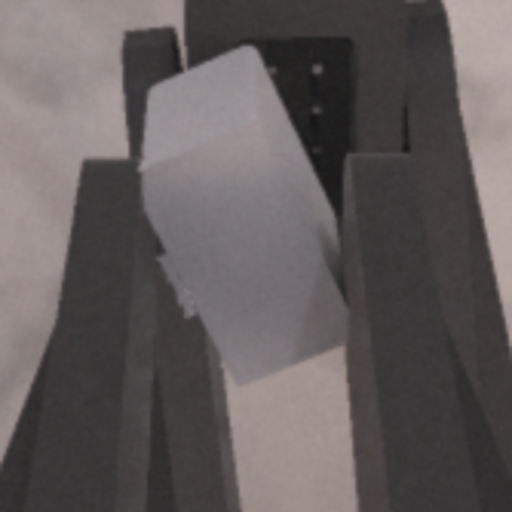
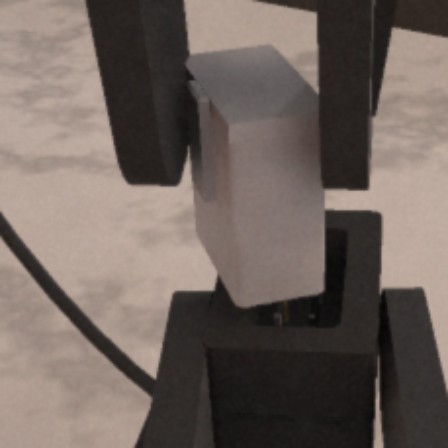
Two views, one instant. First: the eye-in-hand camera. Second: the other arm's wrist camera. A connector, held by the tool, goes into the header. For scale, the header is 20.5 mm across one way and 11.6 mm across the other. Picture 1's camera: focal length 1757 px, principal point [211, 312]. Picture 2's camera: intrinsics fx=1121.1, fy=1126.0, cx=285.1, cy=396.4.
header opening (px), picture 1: [295, 138]
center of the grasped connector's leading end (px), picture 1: [243, 157]
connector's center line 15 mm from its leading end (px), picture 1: [245, 221]
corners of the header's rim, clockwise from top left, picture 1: [231, 38], [359, 36], [354, 231], [235, 233]
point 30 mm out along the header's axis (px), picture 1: [308, 308]
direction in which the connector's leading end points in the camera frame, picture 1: [0.00, -0.44, 0.90]
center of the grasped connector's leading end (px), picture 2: [257, 261]
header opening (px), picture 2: [298, 274]
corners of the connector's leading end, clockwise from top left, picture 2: [194, 232], [275, 219], [326, 294], [237, 310]
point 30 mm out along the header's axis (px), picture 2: [292, 45]
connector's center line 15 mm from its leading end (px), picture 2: [253, 147]
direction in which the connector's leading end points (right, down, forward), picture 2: [0.01, 0.80, 0.60]
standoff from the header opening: 2.3 mm
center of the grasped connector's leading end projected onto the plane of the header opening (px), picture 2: [258, 276]
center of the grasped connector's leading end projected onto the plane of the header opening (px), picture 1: [242, 146]
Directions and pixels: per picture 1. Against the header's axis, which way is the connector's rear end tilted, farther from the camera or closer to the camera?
closer
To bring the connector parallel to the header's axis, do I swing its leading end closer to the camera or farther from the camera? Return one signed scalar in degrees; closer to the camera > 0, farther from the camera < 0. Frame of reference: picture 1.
6
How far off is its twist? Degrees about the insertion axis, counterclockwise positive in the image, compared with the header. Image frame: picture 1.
+24
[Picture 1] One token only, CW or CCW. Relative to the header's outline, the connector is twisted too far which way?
CCW
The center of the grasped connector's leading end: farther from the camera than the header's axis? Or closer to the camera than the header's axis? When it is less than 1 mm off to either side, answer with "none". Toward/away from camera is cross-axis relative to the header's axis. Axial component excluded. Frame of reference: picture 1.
none
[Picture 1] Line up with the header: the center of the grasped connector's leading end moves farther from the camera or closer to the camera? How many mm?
0.6 mm closer
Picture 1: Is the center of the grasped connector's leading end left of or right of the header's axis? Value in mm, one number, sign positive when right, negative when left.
-5.0
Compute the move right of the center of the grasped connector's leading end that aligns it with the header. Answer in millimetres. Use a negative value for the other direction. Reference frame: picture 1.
5.0
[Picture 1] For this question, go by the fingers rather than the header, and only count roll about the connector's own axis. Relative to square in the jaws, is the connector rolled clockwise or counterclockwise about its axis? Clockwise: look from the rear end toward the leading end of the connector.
counterclockwise
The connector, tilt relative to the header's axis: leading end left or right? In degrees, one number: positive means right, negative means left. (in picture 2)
-1
